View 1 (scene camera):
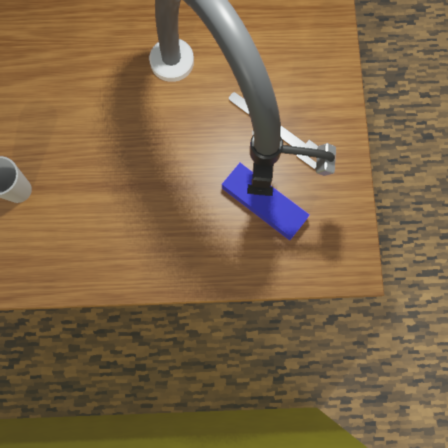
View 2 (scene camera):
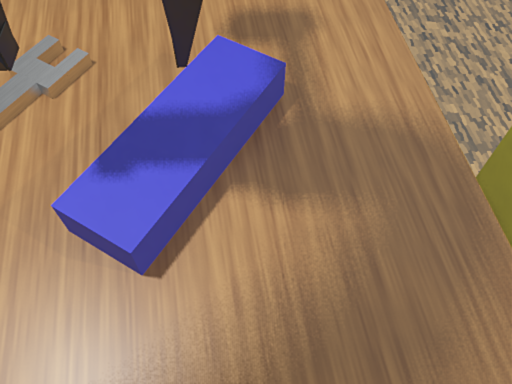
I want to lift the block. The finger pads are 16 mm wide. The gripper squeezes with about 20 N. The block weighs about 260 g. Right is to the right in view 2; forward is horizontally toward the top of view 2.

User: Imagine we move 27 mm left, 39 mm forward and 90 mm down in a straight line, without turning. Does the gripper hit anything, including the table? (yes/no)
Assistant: yes
